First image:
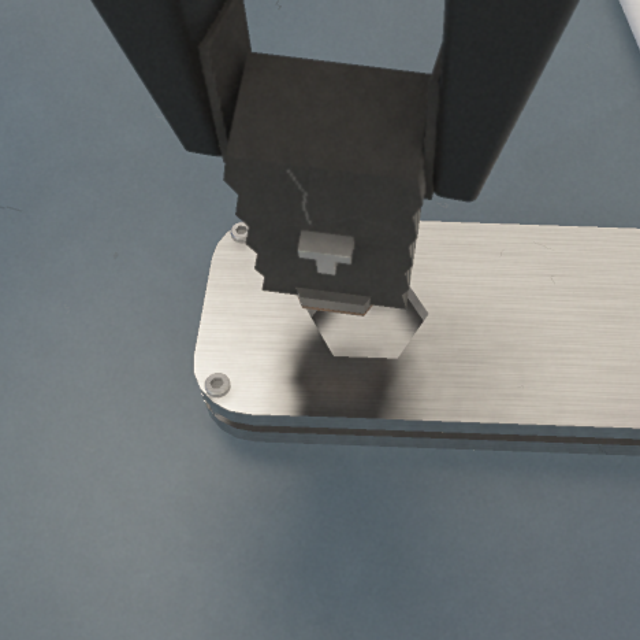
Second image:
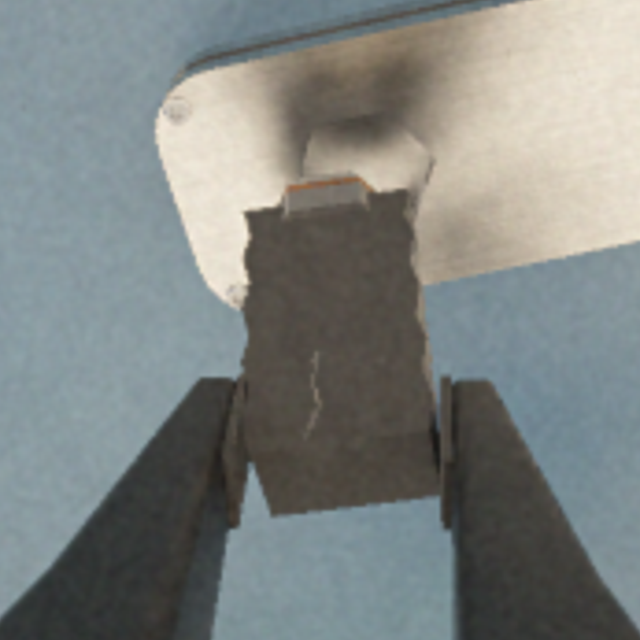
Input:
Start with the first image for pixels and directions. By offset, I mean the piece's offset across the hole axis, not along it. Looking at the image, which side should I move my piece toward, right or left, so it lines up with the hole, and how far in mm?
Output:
Right, 5 mm
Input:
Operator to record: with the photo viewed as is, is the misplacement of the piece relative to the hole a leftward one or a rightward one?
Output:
Leftward
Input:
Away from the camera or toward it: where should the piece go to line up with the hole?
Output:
Toward it
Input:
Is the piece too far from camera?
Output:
Yes
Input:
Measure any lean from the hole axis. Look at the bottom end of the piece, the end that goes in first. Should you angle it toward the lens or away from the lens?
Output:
toward
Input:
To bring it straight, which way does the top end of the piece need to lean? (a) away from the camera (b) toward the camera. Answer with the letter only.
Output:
a
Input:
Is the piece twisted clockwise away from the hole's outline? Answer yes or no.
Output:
Yes
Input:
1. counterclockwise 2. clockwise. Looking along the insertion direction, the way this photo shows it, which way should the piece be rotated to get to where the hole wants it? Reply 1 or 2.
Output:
1
